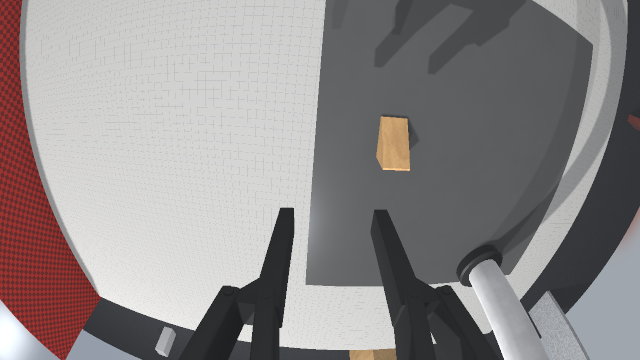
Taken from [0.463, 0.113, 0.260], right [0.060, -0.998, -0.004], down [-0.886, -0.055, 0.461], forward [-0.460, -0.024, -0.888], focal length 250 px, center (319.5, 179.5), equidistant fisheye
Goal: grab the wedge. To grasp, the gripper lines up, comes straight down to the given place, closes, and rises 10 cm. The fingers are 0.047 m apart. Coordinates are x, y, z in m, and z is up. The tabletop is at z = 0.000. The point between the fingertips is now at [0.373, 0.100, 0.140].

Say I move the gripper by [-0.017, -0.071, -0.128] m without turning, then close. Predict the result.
It's held firmly, and lifts cleanly.

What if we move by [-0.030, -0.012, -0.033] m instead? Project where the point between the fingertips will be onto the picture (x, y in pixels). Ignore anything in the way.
[343, 226]

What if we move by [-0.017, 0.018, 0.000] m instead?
[302, 241]
